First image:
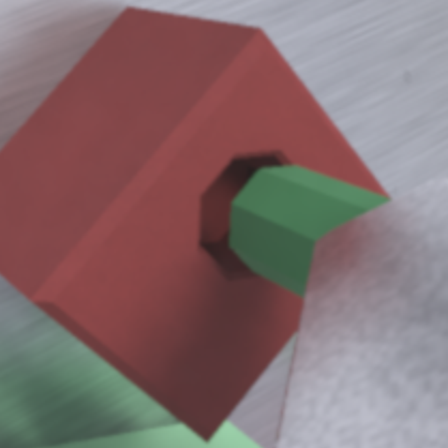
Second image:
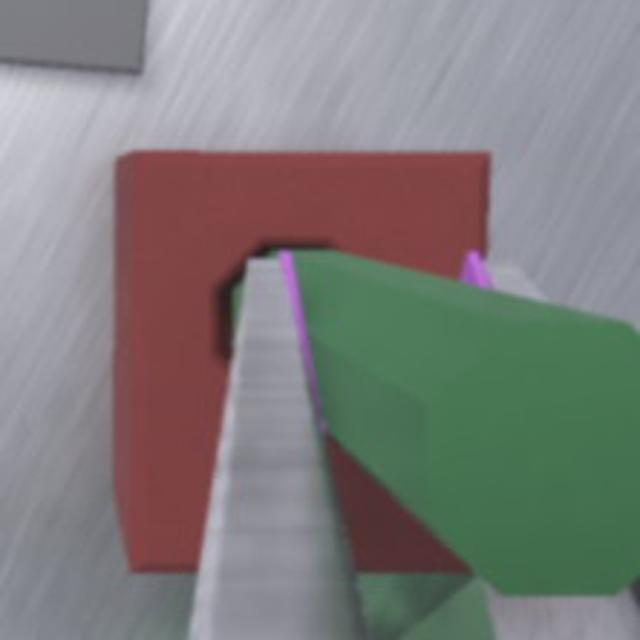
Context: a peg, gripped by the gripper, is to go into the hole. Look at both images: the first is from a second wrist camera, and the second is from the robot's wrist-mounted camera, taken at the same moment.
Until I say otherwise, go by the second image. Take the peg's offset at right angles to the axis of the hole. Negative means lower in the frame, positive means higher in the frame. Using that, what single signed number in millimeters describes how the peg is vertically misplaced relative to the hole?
+0.9 mm
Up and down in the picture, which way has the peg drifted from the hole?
Up
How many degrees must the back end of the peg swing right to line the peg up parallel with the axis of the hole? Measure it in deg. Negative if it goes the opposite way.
0
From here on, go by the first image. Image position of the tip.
(274, 218)
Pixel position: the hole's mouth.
(254, 215)
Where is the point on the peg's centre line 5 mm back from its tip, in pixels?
(295, 227)
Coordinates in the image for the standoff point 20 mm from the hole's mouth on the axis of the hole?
(338, 253)
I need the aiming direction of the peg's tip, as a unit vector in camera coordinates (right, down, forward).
[-0.51, -0.29, 0.81]
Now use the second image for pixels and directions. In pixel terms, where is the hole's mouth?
(294, 321)
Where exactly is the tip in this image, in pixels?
(301, 318)
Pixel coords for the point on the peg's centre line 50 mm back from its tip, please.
(430, 388)
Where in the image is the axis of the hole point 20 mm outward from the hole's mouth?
(331, 343)
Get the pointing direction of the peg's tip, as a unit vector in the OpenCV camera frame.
[-0.01, -0.10, 0.99]
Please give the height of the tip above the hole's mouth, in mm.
4.5 mm
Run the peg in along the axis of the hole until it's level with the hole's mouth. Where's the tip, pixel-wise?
(293, 314)
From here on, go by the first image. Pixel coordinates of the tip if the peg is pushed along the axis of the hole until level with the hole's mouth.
(257, 211)
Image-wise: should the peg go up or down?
Down
